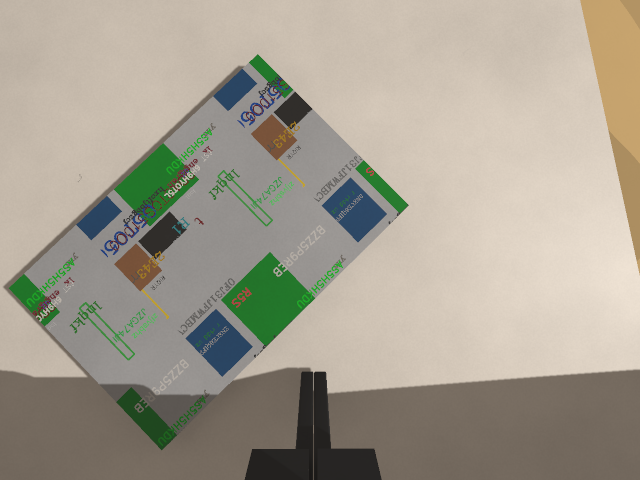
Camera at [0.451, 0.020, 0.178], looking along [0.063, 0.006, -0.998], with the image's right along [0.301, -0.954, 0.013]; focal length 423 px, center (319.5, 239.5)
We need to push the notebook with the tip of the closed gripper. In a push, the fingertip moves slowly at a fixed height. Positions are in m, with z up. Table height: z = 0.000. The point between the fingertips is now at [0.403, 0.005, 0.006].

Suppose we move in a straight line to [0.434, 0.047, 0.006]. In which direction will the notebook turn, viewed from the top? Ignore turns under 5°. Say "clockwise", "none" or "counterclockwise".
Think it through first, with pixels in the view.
The push goes from [313, 392] to [238, 285].
In the view, it goes mostly up.
The center of mass is at [214, 246].
The push's line passes through the center of mass.
Pushing up, through the center of mass, slides it with almost no turn.
Answer: none
